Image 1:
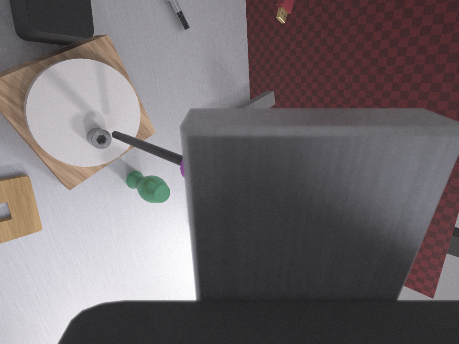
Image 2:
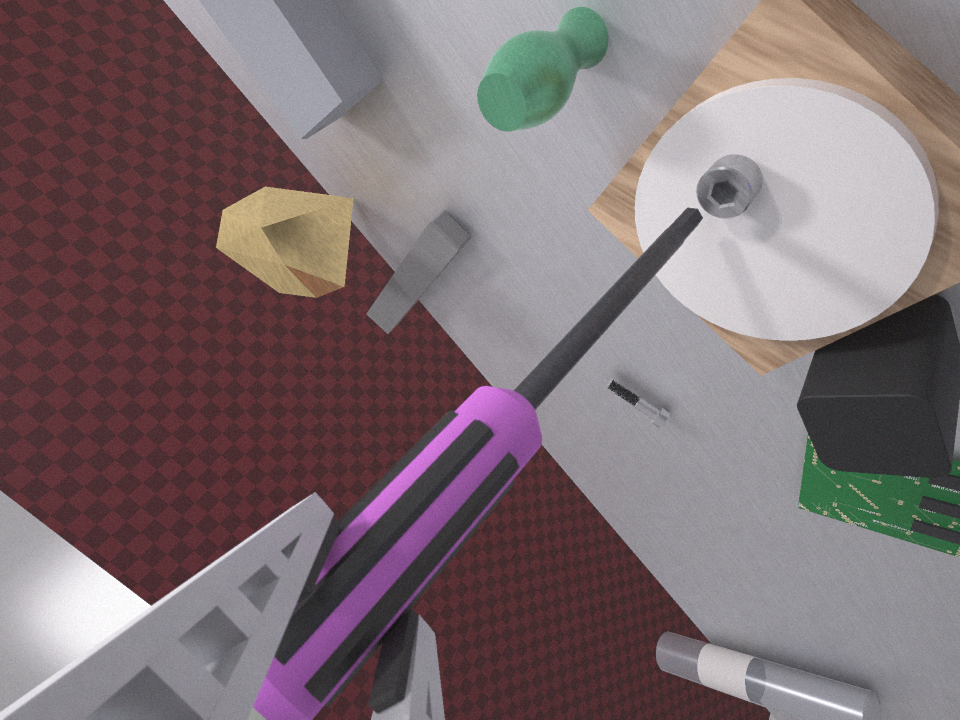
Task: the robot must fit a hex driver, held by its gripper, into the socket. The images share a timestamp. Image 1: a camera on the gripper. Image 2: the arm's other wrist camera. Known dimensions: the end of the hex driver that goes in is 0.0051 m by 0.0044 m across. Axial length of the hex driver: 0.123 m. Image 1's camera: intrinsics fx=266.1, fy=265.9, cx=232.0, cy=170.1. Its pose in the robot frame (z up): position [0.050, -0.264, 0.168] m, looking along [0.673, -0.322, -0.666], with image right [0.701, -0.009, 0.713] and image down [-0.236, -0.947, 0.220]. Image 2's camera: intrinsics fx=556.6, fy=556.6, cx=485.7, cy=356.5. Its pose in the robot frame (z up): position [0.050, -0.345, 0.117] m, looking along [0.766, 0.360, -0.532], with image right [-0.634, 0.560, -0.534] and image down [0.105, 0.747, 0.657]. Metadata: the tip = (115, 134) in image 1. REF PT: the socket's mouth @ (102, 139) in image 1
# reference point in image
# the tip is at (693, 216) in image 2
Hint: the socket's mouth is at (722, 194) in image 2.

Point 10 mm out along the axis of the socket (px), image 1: (109, 143)
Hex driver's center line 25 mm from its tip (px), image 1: (137, 143)
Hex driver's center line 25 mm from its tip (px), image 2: (641, 272)
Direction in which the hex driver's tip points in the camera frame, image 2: [0.62, -0.60, 0.50]
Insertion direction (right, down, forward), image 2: [0.60, -0.60, 0.53]
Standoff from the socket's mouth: 1.2 mm
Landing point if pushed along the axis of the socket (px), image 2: (695, 213)
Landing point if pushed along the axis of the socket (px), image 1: (114, 134)
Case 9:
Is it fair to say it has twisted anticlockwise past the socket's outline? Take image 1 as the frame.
No
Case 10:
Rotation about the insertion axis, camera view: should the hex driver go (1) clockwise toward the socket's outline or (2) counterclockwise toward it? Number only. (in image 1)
2
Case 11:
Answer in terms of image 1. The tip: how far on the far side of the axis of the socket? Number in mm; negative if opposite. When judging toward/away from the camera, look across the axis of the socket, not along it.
5.1
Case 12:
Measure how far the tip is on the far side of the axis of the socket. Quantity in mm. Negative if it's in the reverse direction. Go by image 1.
5.1
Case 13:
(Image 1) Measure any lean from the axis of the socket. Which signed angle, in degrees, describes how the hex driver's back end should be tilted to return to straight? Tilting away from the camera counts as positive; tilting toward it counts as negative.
-2°
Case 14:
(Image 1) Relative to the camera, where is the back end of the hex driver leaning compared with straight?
Away from the camera
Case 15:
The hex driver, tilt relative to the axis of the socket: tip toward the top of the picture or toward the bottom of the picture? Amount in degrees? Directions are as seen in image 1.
1° down
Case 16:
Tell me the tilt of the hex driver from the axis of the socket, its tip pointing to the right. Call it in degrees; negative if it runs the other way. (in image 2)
1
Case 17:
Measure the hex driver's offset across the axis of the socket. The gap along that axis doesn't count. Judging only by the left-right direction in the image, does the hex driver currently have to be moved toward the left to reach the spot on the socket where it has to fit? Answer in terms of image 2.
No
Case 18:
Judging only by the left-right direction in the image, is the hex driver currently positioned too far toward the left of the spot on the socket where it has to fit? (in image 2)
Yes
